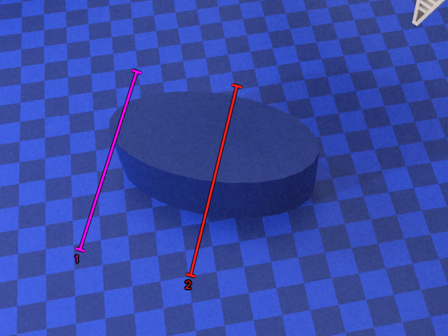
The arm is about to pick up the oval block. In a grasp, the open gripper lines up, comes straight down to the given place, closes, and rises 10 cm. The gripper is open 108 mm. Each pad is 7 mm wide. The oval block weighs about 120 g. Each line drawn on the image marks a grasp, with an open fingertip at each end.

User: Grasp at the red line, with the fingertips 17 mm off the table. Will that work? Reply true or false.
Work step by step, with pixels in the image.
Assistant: Open fingertips: (190, 275) and (236, 85)
Way in: clear.
The fingers overlap it by 18 mm from their tips.
Width at the pads: 49 mm
Once gripped, the pads press on it head-on.
Weight: about 120 g
Center of mass: (215, 154), 2 mm horizontally from the middle of where it's gripped
The pads can hold that.
Answer: true
